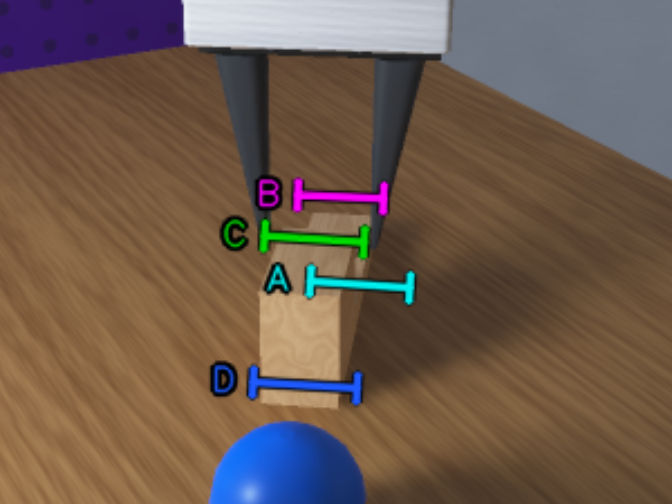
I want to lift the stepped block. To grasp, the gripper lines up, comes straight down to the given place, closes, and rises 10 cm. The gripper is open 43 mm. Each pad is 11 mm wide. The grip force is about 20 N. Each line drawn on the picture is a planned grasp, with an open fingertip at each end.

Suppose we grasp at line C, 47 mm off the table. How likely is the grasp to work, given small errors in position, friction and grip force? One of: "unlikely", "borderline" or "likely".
likely
